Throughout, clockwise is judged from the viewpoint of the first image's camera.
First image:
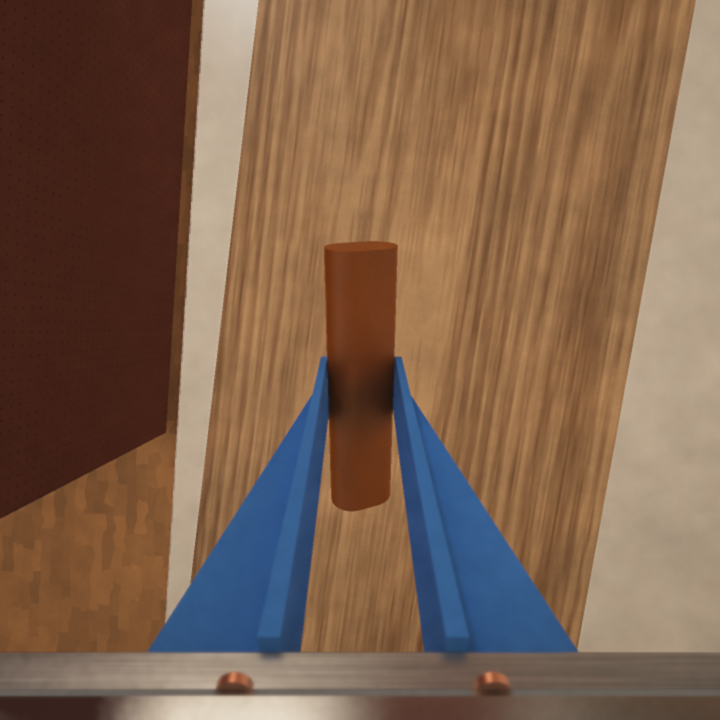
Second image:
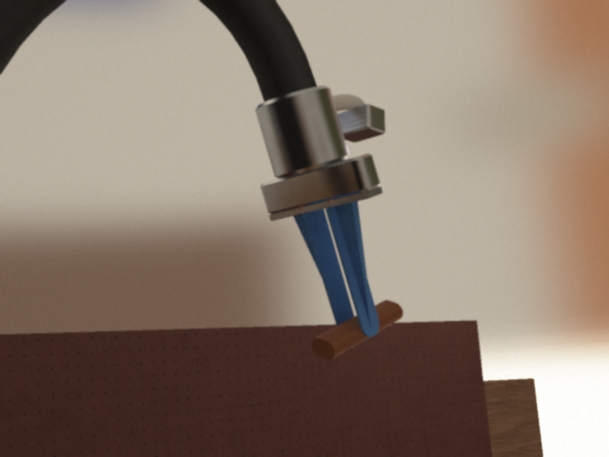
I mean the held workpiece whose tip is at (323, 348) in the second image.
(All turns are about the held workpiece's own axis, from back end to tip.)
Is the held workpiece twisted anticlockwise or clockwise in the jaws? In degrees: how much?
Anticlockwise, 22°
